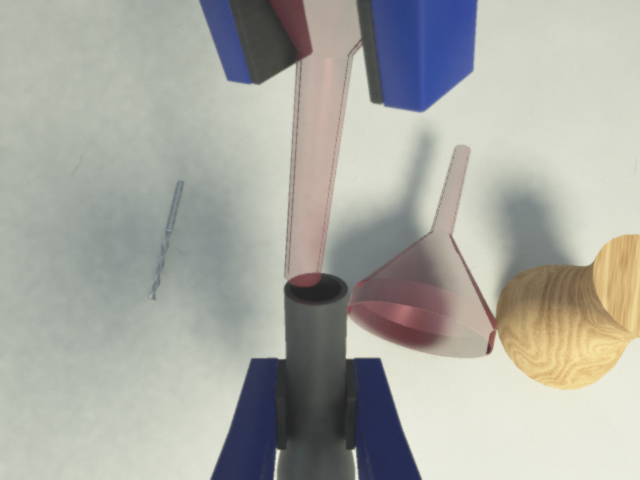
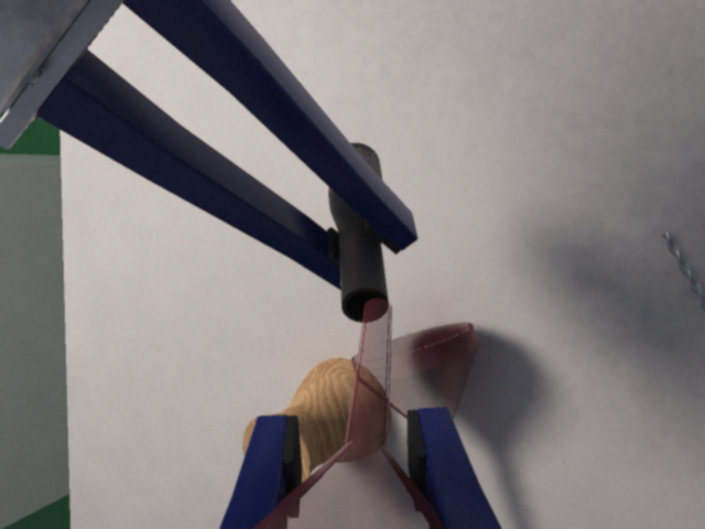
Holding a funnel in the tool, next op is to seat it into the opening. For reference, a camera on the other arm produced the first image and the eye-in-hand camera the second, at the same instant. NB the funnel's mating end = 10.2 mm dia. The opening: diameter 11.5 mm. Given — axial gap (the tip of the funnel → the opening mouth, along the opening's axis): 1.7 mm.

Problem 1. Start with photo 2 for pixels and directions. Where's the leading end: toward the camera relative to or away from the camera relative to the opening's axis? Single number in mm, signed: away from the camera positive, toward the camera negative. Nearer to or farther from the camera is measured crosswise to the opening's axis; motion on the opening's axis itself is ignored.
0.0

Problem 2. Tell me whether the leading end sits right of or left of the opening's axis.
Right

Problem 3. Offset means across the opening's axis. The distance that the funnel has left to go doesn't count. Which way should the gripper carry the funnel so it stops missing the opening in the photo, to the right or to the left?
It should carry it to the left.
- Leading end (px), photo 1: (302, 276)
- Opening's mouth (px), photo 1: (315, 288)
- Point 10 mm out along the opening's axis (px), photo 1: (315, 247)
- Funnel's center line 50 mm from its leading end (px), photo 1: (326, 44)
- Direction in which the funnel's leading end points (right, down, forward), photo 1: [-0.10, 0.86, 0.50]
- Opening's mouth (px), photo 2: (365, 305)
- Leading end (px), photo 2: (378, 308)
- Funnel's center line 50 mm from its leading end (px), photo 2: (365, 456)
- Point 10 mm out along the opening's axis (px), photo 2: (367, 329)
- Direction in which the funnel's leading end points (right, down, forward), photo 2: [0.09, -0.63, 0.77]
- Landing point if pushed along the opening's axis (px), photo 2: (378, 304)
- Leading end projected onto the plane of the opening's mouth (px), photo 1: (302, 282)
